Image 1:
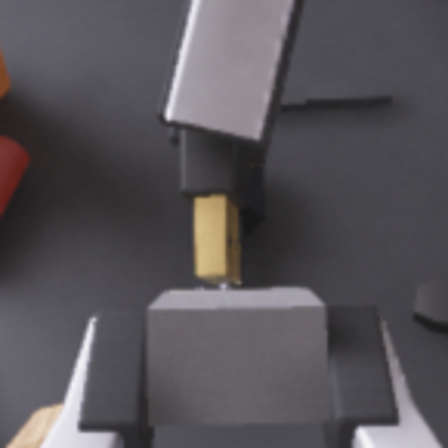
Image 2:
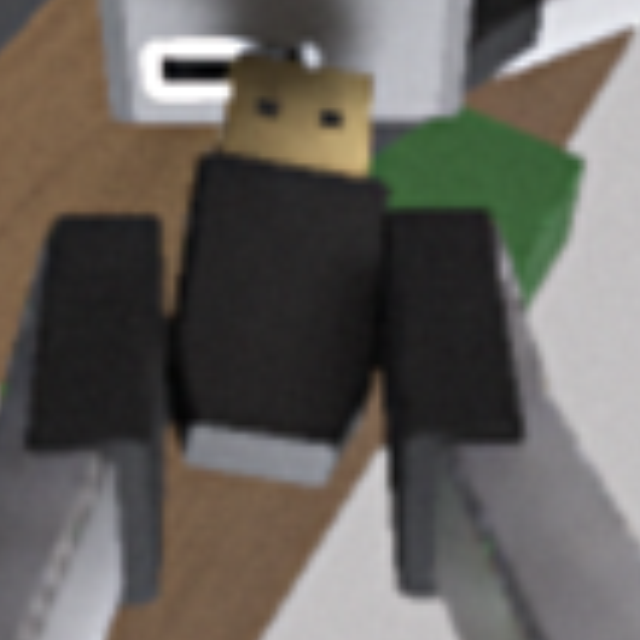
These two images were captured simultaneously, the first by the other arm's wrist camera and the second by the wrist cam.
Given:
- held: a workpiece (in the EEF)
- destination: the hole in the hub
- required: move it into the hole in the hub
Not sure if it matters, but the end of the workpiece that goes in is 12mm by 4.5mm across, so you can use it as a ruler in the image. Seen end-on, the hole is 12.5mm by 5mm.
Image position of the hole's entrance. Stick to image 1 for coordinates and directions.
(215, 289)
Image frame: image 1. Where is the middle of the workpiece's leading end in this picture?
(218, 279)
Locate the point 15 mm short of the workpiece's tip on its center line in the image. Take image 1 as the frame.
(217, 183)
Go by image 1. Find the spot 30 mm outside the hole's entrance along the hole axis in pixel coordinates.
(211, 101)
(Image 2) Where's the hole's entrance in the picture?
(231, 69)
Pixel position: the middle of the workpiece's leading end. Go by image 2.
(301, 77)
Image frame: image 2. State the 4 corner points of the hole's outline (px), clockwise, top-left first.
(156, 51), (304, 48), (304, 86), (159, 89)
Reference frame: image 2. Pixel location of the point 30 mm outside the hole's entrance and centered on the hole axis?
(231, 377)
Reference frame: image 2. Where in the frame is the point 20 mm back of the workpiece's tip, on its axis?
(279, 276)
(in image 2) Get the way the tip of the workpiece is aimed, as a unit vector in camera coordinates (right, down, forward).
[0.08, -0.74, 0.67]
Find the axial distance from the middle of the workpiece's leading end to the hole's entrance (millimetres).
1.6
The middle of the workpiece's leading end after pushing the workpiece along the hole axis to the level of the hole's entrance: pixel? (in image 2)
(300, 62)
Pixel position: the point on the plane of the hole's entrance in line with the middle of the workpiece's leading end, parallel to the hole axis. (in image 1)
(219, 290)
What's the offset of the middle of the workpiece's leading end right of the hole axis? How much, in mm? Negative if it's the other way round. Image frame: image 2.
5.9
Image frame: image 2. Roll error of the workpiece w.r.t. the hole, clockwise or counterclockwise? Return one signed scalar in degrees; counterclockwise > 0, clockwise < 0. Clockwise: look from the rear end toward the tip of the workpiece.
-9
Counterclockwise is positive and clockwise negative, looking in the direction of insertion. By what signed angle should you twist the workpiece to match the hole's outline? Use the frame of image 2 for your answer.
+9°
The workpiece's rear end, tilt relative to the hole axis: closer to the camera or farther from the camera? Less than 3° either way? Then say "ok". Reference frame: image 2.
ok
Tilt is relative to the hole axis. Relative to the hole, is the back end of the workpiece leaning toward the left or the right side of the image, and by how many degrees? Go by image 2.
Toward the left side, 6 degrees
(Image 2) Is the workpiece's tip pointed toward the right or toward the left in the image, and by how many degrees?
Toward the right, 6°
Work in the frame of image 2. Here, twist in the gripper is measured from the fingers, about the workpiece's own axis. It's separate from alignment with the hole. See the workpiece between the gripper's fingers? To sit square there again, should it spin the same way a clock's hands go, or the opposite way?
It should spin the opposite way to a clock's hands, by 9°.
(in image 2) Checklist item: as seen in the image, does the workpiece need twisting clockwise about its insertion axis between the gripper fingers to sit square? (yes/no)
No
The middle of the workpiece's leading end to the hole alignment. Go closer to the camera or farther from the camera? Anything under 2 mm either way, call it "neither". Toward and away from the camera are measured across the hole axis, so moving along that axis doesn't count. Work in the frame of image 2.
neither
